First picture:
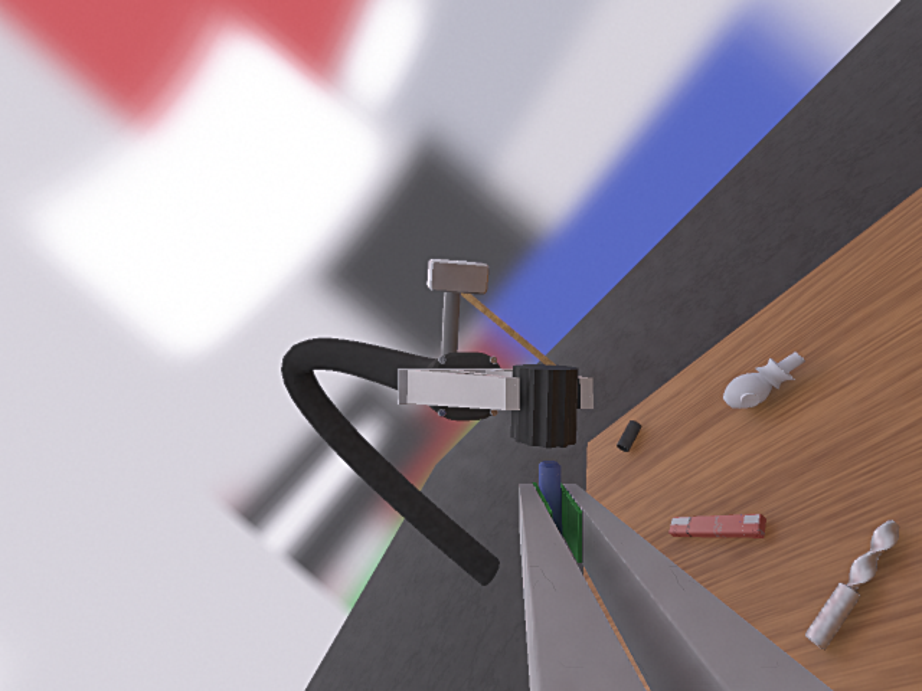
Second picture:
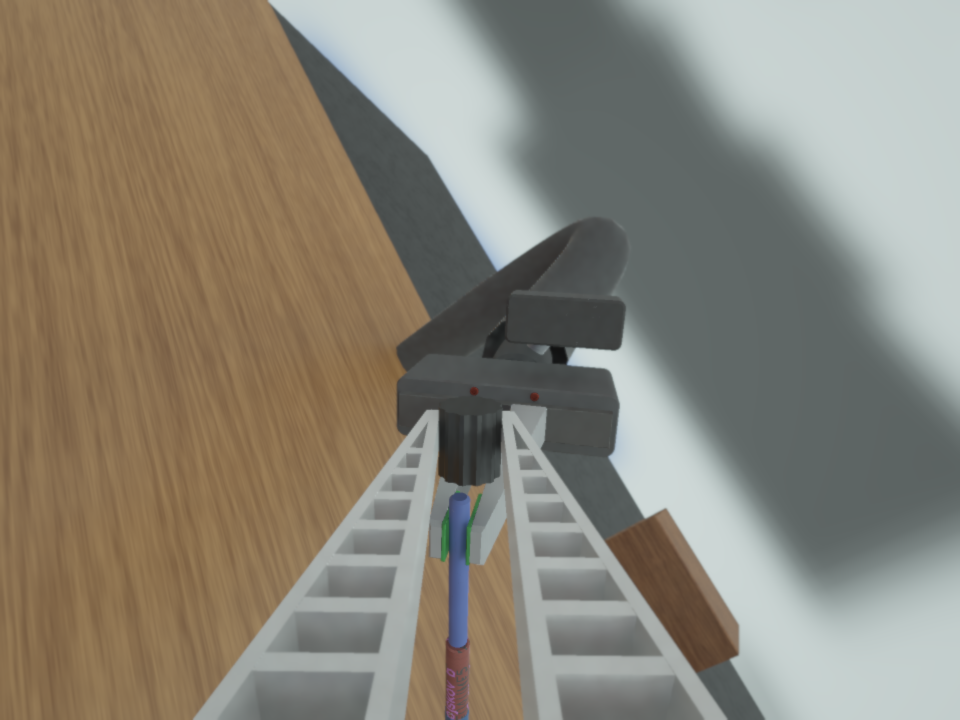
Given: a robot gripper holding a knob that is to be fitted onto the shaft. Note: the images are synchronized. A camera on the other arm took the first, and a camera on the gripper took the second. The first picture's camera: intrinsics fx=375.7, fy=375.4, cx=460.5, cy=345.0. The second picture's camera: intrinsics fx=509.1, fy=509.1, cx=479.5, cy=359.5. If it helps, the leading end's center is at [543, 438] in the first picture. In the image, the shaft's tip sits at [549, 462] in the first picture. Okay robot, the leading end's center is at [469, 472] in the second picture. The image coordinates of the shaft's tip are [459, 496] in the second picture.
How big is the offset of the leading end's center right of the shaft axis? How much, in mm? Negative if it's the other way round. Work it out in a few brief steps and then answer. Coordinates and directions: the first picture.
Leading end at [543, 438], shaft at [549, 462]
Gap along the axis ≈ 8.2 mm
Pushed straight on, it lands at [543, 463]
Its miss has a component of 6.1 px left
Scale that way ≈ 3.11 px/mm
Offset = 6.1 / 3.11 = 2.0 mm
Final answer: -2.0

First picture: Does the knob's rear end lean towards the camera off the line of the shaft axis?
yes

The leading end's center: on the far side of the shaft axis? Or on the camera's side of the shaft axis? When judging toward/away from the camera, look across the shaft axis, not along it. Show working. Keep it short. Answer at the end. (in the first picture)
The first picture: leading end at [543, 438], shaft at [549, 462]
The second picture: leading end at [469, 472], shaft at [459, 496]
Let g be the gap along the axis, d the offset away from the first picture's camera, and s the offset to the right in the first picture
s ≈ -2.0 mm
In the first picture it looks 7.3 mm out along the axis: 0.98 g + 0.21 d = 7.3
In the second picture it looks 7.9 mm out along the axis: 0.82 g - 0.52 d + 0.23 s = 7.9
Solving: g = 8.1 mm, d = -3.2 mm
Final answer: camera's side

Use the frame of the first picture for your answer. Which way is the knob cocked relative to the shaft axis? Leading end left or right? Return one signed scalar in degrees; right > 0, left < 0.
-3
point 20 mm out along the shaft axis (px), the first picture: [548, 401]
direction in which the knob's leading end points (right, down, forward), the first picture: [-0.02, 1.00, 0.03]
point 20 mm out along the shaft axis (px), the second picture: [460, 444]
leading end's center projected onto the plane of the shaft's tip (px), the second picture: [468, 493]

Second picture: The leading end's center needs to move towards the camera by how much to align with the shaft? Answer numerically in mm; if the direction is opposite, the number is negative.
2.1
